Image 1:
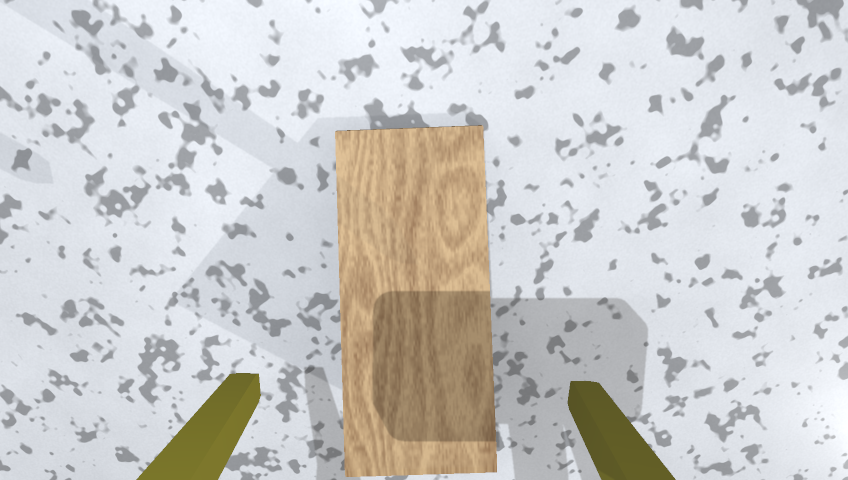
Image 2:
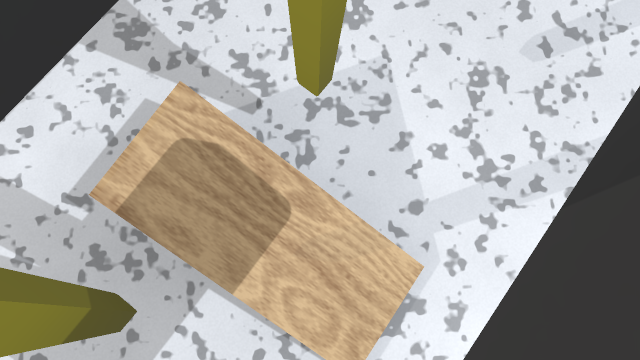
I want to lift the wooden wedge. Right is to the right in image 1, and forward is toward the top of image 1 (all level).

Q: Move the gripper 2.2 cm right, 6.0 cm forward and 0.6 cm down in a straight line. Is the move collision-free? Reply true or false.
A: true
